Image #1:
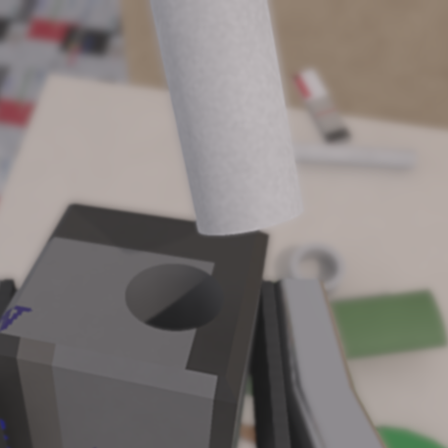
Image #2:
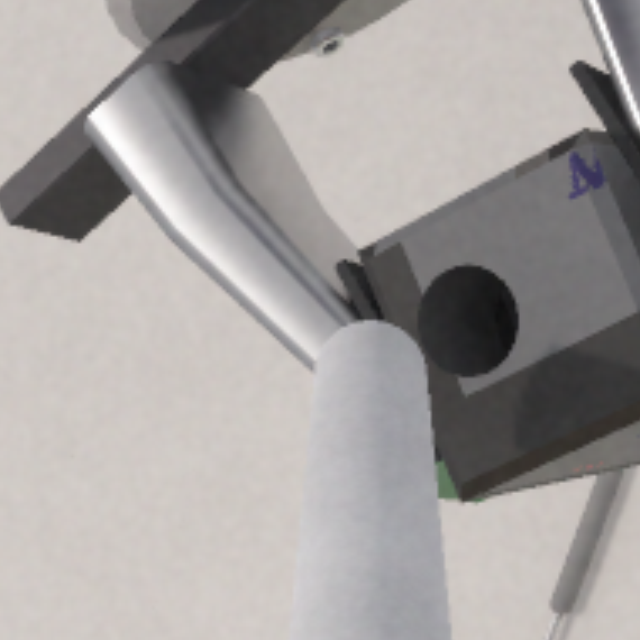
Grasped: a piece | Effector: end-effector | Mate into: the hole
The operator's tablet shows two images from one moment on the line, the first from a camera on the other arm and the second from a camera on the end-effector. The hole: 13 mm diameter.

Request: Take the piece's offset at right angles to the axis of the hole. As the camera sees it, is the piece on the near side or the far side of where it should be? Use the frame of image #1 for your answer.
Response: the far side

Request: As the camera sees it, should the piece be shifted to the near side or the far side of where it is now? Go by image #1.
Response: the near side

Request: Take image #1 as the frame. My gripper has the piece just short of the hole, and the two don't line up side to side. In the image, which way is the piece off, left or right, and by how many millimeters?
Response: Right, 8.7 mm

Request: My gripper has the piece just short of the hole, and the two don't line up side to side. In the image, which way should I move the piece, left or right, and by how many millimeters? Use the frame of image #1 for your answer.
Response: Left, 8.7 mm

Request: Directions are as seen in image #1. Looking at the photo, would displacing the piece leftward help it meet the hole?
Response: Yes

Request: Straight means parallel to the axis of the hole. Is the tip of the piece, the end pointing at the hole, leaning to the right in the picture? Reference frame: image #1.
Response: Yes

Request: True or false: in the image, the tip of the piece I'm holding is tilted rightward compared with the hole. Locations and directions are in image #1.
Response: True

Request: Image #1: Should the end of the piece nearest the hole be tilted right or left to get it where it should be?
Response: left

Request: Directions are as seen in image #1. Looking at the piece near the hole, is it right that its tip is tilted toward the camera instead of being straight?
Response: Yes

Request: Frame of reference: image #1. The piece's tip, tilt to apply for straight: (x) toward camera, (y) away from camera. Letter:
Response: y

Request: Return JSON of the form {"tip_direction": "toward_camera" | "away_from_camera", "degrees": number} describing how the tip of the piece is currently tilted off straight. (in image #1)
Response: {"tip_direction": "toward_camera", "degrees": 25}
